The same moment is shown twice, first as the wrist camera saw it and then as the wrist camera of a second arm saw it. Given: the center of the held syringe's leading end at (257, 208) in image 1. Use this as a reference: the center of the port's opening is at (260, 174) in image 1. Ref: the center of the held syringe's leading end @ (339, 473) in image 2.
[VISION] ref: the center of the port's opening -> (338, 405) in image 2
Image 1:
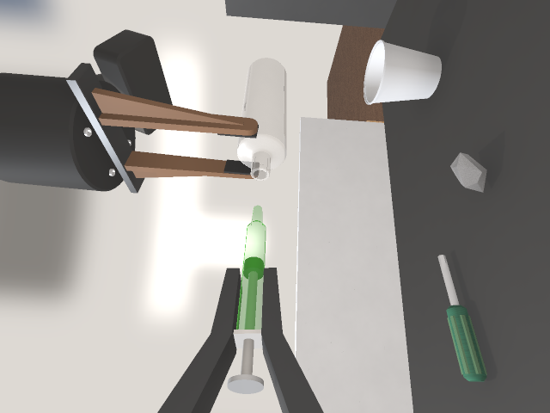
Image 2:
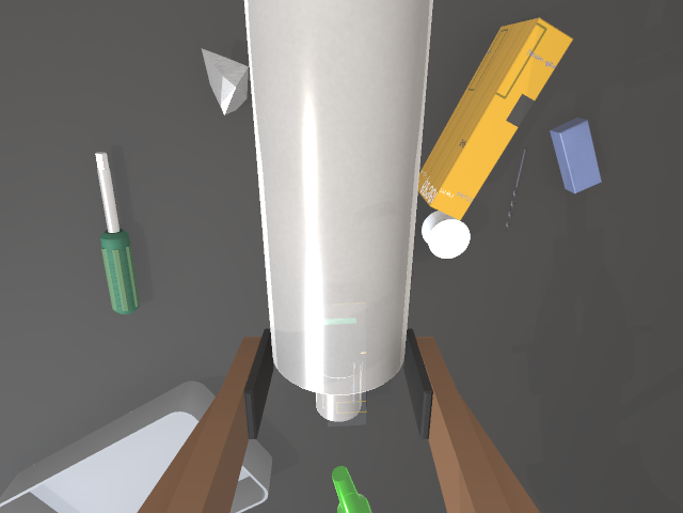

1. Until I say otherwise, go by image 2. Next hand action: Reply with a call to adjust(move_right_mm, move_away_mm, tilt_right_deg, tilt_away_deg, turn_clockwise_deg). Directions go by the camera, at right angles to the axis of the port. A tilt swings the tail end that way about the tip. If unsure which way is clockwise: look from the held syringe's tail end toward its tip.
adjust(-0.3, 0.0, -15, -1, 0)
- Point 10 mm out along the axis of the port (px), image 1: (259, 187)
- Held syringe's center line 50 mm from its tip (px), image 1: (252, 285)
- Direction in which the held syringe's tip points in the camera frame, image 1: [0.00, -0.64, 0.77]
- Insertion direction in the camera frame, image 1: [0.02, -0.81, 0.59]
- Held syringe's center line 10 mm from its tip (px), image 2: (348, 496)
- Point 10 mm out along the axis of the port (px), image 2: (338, 434)
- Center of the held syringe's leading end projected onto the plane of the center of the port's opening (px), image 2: (339, 405)
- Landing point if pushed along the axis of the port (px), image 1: (260, 174)
